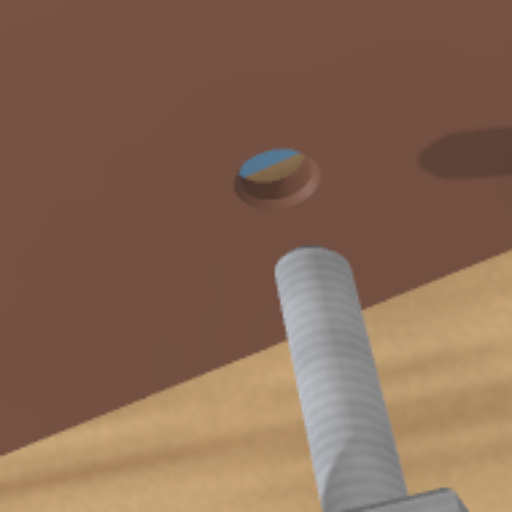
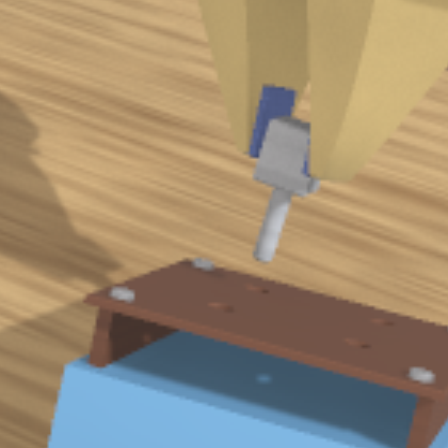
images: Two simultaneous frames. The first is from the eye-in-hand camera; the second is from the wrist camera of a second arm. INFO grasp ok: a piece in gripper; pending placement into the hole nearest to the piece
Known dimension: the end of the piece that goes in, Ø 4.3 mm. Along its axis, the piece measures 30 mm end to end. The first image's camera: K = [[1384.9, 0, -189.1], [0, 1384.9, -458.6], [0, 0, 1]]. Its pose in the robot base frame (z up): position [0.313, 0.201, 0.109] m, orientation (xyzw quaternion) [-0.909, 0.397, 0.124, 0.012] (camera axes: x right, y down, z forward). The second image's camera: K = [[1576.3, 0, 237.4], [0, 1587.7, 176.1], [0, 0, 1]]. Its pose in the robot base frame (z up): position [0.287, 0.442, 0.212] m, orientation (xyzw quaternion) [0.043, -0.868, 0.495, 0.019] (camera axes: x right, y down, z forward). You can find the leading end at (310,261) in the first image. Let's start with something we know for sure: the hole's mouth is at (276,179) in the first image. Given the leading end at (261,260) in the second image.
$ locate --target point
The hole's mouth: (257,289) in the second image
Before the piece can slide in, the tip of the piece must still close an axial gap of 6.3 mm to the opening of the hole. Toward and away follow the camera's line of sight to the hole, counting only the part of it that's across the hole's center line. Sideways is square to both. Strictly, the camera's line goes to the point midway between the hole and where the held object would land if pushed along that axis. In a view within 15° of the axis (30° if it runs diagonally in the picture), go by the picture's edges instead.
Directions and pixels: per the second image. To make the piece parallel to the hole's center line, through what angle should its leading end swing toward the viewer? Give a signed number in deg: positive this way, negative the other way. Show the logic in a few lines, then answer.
If it were straight, the piece would be seen about 81° from end-on
It's seen about 76° from end-on
Its back end leans 81 - 76 = 5° toward the viewer, so its leading end points away from the viewer
Answer: 5
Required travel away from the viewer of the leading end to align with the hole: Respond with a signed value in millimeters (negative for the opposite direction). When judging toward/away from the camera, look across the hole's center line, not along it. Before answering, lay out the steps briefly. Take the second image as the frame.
The second image: leading end at (261,260), hole at (257,289)
The first image: leading end at (310,261), hole at (276,179)
Let g be the gap along the axis, d the offset away from the second image's camera, and s the offset to the right in the second image
s ≈ -0.5 mm
In the second image it looks 6.1 mm out along the axis: 0.98 g + 0.18 d = 6.1
In the first image it looks 0.2 mm across the axis (right is positive): 0.43 d - 0.9 s = 0.2
Solving: g = 6.3 mm, d = -0.6 mm
Answer: 0.6
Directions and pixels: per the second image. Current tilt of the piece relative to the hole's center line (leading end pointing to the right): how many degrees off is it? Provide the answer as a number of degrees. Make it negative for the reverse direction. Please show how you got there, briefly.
Leading end at (261,260)
30 mm back along its center line: (303,126)
If it were straight, that would be at (290,122)
The difference has a component of 13.1 px to the right
At about 4.75 px/mm, that's 13.1 / 4.75 = 2.8 mm
Its back end leans asin(2.8 / 30) = 5° that way, so its leading end points to the left
Answer: -5
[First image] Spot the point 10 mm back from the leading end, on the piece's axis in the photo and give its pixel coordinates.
(349,431)
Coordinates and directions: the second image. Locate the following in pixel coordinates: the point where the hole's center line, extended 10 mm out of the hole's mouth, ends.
(267,243)
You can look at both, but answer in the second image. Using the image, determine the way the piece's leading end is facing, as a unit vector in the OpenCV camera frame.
[-0.29, 0.94, 0.19]
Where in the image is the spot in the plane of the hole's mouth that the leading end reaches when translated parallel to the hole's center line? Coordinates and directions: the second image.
(255,289)
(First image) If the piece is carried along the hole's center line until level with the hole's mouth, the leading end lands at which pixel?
(277,171)
